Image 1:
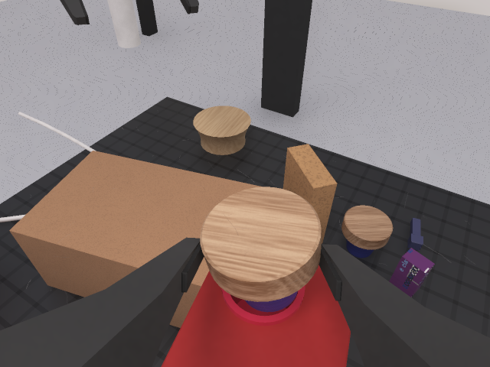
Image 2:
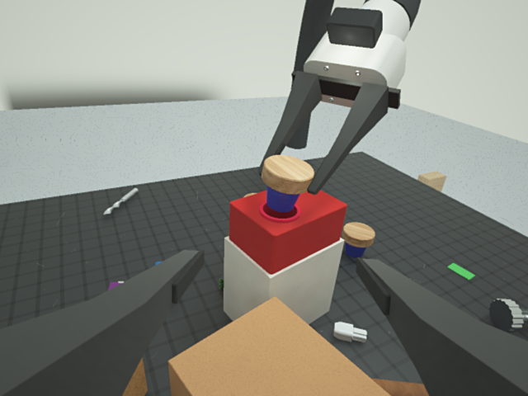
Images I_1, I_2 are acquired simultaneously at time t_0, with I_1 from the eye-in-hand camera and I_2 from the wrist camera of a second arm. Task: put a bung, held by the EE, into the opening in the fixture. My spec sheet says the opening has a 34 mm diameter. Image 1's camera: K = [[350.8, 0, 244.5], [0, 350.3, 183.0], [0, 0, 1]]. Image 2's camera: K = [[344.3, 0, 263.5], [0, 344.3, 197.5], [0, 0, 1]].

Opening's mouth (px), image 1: (263, 282)
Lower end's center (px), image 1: (269, 284)
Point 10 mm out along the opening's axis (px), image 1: (263, 270)
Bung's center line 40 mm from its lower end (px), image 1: (259, 229)
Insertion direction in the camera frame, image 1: [0.00, 0.74, 0.68]
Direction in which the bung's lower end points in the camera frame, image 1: [0.14, 0.73, 0.67]
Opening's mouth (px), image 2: (280, 209)
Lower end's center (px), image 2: (279, 203)
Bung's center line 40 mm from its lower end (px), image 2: (289, 168)
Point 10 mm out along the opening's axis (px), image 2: (281, 200)
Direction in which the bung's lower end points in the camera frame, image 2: [-0.19, 0.82, 0.54]
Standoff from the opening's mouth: 4 mm
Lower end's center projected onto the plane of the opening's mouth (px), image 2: (279, 207)
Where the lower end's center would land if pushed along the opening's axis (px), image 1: (268, 288)
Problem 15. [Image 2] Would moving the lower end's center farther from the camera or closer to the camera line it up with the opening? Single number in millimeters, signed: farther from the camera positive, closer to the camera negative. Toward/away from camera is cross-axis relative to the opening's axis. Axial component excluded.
-4
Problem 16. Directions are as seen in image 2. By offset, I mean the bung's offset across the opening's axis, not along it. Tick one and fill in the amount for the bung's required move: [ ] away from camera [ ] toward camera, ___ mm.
Toward camera, 4 mm
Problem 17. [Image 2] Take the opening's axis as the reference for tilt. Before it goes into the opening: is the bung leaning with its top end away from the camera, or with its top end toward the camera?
toward
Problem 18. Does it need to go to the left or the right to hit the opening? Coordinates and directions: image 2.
right
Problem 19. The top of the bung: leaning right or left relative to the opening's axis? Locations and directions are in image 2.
Right
